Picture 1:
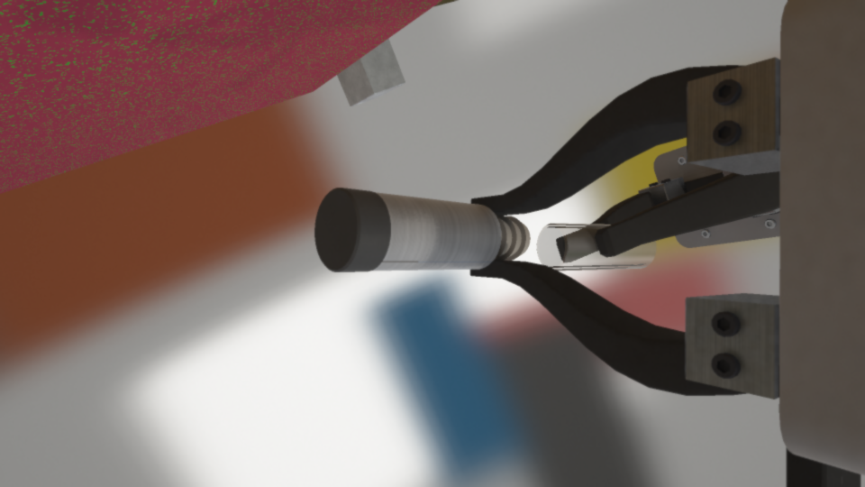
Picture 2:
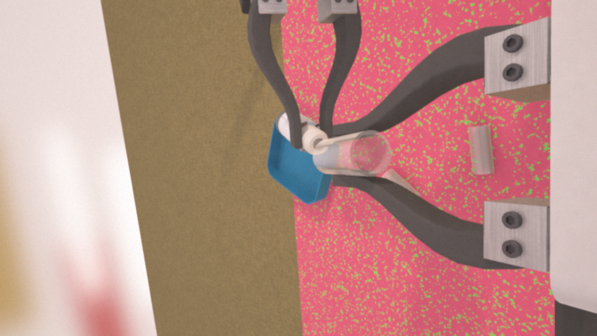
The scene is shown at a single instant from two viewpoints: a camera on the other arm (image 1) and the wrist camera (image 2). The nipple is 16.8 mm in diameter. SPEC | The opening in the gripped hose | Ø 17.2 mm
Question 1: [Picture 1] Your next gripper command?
Tilt the gripped hose's rear end 17° away from the camera, pivoting on its leading end. Shift the gripped hose 2.6 mm up in the image and 0.7 mm towards the camera. Then push it straight on.
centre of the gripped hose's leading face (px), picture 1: (551, 247)
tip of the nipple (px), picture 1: (516, 238)
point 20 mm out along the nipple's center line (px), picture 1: (546, 240)
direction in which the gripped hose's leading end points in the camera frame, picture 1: [-0.90, 0.00, -0.43]
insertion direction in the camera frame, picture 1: [-0.73, -0.02, -0.68]
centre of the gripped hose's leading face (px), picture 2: (329, 156)
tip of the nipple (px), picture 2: (319, 144)
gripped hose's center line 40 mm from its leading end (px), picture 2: (360, 154)
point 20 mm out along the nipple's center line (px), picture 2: (330, 152)
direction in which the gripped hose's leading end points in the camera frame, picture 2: [-0.28, -0.01, 0.96]
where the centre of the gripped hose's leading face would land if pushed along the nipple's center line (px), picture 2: (315, 146)
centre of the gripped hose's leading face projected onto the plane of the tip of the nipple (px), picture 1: (514, 245)
